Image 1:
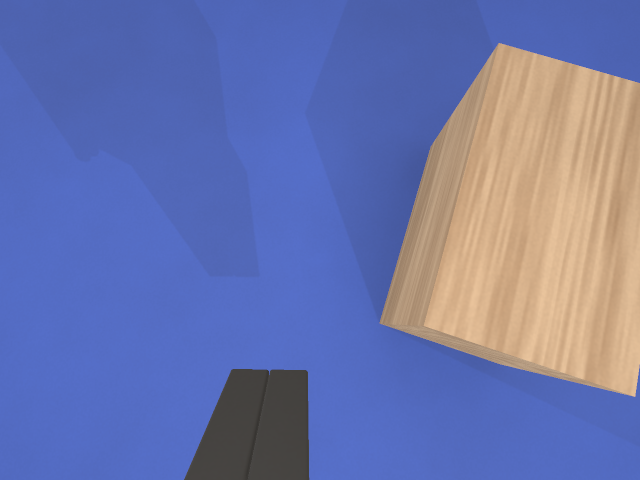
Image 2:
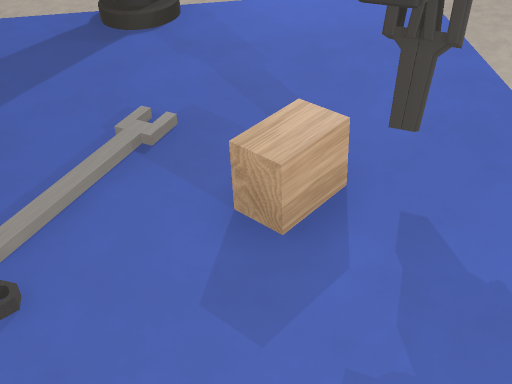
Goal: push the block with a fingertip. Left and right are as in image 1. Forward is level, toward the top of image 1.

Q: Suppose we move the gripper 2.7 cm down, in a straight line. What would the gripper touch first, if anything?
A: Nothing

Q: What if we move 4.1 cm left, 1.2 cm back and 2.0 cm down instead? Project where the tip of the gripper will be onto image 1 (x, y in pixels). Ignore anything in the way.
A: [123, 446]

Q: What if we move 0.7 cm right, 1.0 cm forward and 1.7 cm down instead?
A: [304, 358]

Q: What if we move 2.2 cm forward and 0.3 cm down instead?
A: [273, 316]
